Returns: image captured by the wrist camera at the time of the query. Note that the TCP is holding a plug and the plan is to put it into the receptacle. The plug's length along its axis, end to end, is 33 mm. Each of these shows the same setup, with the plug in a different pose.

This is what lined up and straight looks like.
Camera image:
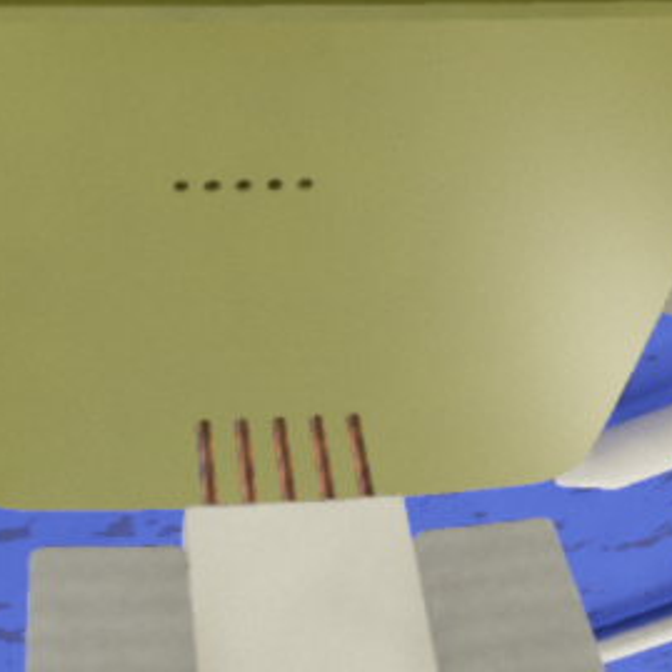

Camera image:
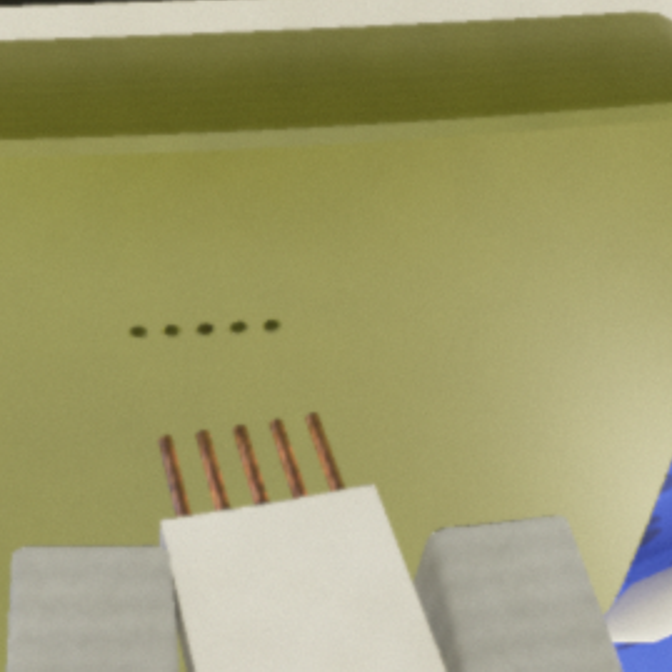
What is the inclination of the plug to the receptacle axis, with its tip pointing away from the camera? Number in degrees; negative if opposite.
-7
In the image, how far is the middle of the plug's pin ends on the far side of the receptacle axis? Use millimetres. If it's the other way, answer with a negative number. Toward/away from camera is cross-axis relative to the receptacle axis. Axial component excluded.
-1.3

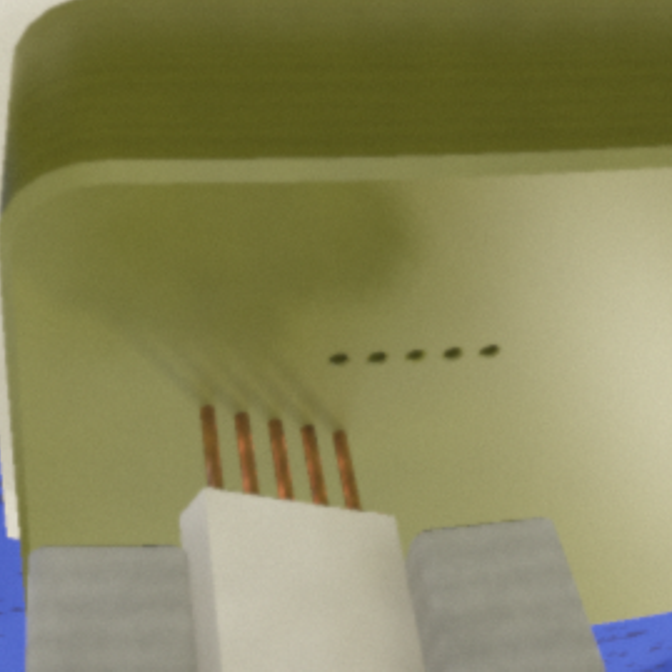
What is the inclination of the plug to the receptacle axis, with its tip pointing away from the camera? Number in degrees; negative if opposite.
2
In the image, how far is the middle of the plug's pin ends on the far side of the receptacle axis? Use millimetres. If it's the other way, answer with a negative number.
4.3

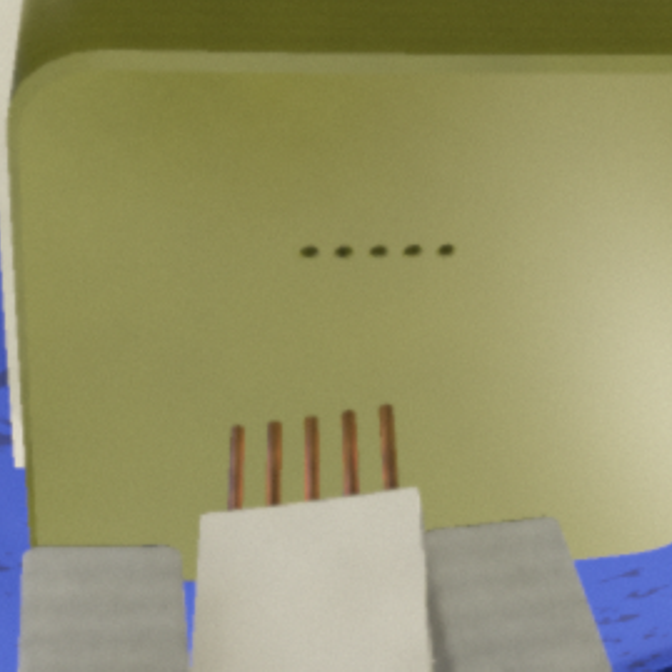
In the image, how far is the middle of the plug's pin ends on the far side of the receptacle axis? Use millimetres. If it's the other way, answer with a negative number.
3.1
